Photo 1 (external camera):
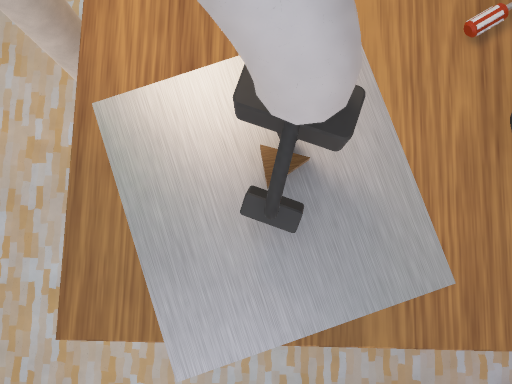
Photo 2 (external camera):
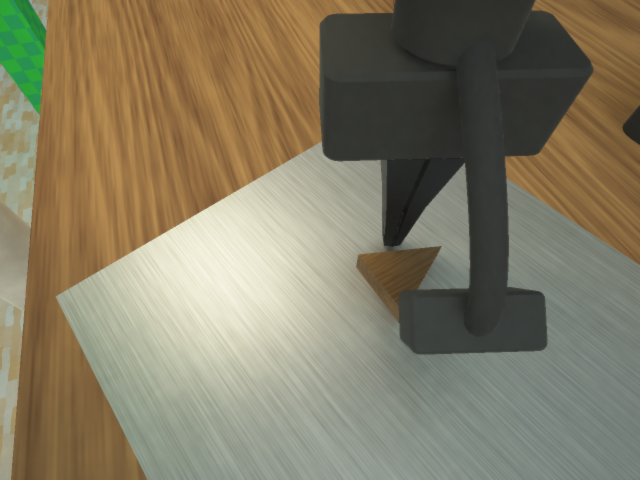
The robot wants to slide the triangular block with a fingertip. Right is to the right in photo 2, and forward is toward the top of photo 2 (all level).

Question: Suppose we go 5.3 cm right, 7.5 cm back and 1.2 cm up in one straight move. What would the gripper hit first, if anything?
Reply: The triangular block
